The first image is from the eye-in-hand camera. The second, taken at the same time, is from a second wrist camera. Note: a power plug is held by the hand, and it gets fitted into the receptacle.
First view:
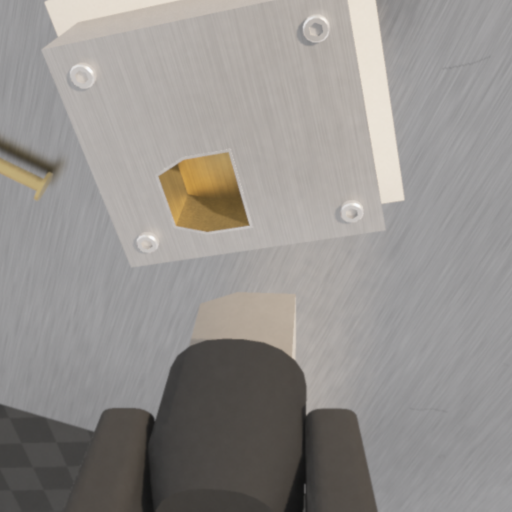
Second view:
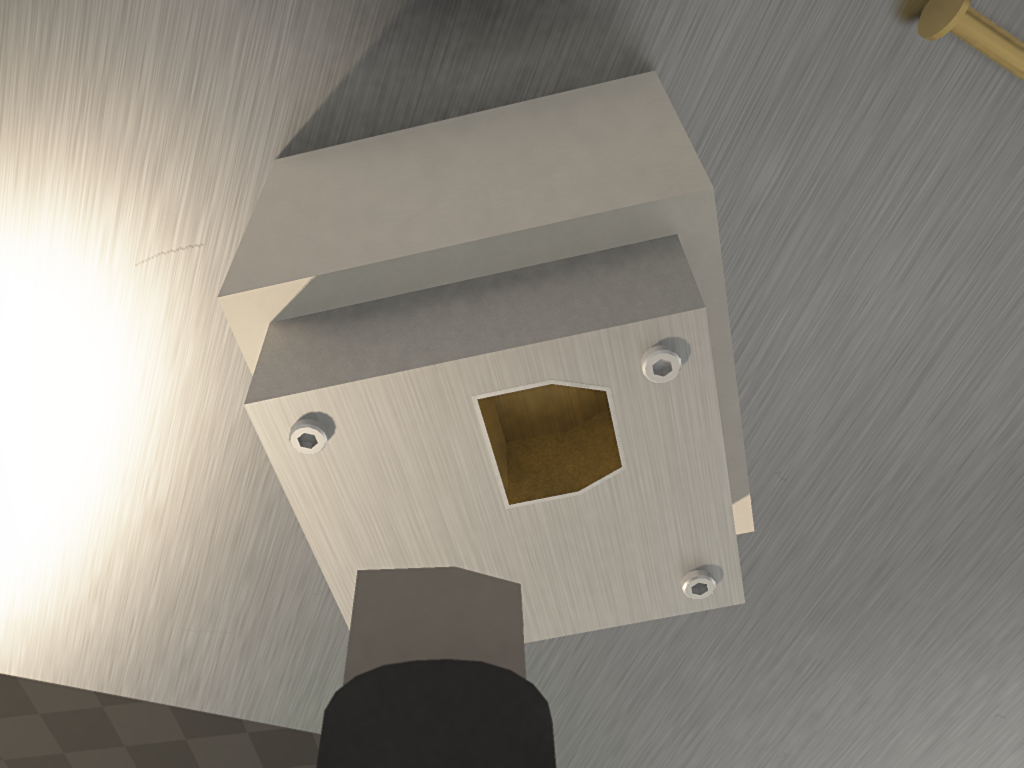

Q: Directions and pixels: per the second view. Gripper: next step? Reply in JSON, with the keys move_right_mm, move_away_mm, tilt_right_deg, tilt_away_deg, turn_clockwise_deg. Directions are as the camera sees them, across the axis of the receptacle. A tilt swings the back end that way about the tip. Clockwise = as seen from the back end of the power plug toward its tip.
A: {"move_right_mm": 11.5, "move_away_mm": 4.3, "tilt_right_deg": 0, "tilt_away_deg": 0, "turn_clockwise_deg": -12}
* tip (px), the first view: [249, 332]
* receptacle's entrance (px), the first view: [203, 195]
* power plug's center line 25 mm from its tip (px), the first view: [224, 500]
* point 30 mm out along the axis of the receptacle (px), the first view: [166, 305]
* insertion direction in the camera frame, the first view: [0.07, -0.48, 0.88]
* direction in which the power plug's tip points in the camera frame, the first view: [0.07, -0.48, 0.88]
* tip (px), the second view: [444, 628]
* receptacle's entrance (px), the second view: [553, 441]
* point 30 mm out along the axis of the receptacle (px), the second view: [577, 650]
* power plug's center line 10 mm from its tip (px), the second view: [441, 728]
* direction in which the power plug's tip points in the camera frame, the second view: [-0.04, -0.57, 0.82]
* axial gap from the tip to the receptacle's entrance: 30.5 mm
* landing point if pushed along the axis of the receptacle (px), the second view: [449, 416]
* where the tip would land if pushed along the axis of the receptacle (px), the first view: [266, 216]
